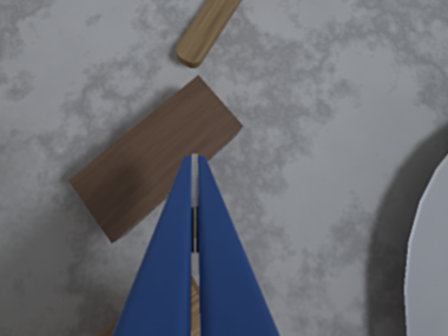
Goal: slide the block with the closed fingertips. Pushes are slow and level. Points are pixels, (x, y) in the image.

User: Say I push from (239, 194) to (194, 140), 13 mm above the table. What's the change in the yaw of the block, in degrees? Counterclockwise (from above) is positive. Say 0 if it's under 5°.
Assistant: 21
